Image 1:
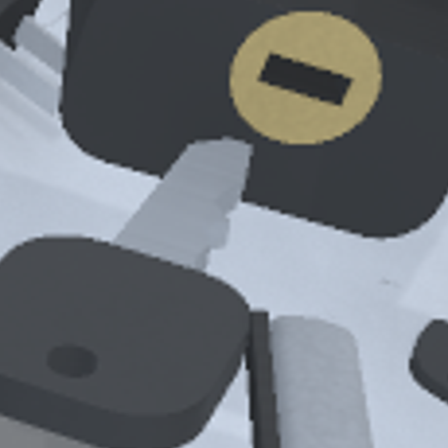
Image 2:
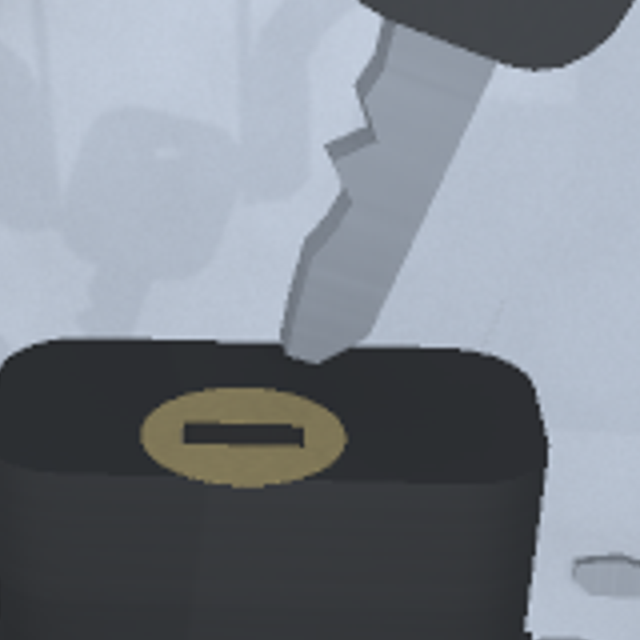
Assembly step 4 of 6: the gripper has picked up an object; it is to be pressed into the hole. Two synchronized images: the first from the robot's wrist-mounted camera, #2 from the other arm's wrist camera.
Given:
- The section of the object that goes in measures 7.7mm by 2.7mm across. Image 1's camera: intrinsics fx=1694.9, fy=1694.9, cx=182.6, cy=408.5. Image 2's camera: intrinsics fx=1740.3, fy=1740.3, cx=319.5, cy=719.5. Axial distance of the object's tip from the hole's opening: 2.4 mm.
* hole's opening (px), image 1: (305, 79)
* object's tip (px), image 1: (238, 154)
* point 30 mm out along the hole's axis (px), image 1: (327, 277)
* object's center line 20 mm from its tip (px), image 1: (162, 256)
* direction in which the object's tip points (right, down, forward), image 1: [0.34, -0.54, 0.77]
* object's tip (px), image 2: (298, 350)
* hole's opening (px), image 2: (243, 434)
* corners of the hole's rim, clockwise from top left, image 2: (183, 421), (304, 425), (305, 447), (181, 444)
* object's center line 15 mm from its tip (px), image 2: (386, 152)
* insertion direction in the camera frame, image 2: [-0.04, 0.80, 0.60]
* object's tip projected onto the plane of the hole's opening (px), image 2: (296, 382)
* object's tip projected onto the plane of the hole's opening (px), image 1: (237, 140)
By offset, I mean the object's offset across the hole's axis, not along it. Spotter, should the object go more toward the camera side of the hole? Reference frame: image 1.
Yes
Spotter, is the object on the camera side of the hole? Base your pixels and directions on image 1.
No
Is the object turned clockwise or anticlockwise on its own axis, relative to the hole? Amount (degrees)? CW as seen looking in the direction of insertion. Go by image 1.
12 deg anticlockwise
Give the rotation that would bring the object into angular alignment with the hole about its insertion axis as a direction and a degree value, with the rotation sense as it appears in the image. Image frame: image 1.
clockwise 12 deg
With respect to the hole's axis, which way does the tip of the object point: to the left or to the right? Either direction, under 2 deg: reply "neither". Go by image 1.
right
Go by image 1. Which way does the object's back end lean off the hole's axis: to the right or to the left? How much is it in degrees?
19 deg left
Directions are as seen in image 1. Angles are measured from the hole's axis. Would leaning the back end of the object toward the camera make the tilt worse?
Yes
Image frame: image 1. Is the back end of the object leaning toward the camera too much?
Yes
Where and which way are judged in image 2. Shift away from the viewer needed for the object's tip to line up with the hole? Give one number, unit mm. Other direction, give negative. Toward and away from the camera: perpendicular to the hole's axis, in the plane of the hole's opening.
-8.1
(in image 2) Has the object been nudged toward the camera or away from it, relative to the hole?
Away from it
